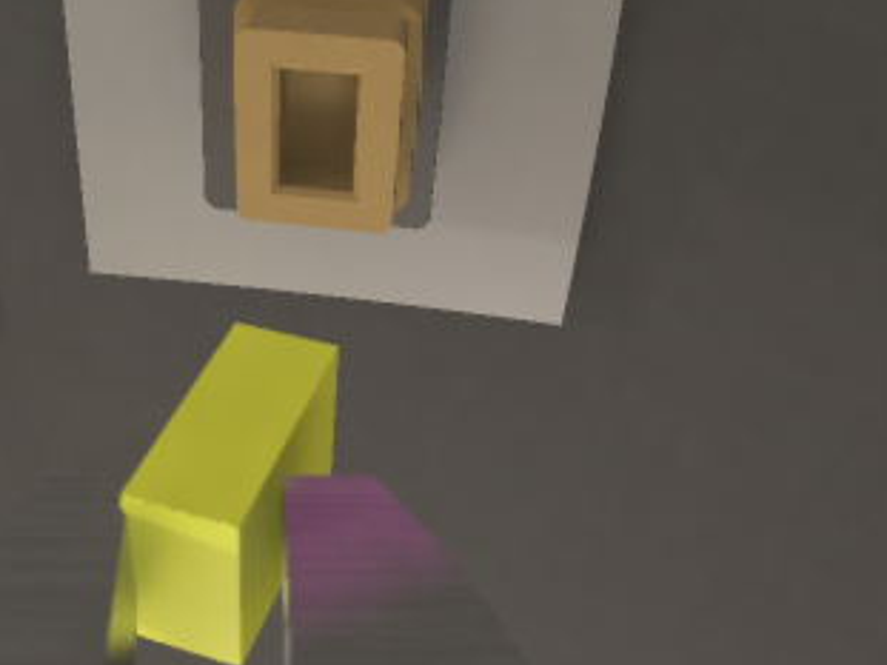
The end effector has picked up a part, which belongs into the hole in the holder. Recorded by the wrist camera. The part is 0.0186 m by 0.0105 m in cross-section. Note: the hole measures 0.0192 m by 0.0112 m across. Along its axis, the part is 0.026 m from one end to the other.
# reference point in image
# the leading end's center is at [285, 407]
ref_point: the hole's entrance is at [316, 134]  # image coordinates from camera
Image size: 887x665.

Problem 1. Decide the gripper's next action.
Swing the part's tail end 11 degrees to the right, pivoting on its leading end. Shift the part 4.5 mm to the left. Then guide it straight in.

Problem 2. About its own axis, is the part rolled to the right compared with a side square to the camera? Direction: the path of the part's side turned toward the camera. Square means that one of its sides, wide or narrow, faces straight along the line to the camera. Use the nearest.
No

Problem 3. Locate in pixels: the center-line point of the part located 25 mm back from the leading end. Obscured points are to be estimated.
[186, 581]

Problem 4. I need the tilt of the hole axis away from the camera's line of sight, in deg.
28 degrees

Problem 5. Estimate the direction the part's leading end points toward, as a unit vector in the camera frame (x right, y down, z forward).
[0.38, -0.67, 0.63]

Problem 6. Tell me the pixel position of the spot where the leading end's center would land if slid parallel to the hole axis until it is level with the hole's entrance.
[347, 140]

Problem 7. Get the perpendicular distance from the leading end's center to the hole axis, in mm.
4.6 mm

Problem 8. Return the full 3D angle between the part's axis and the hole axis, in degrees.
11 degrees
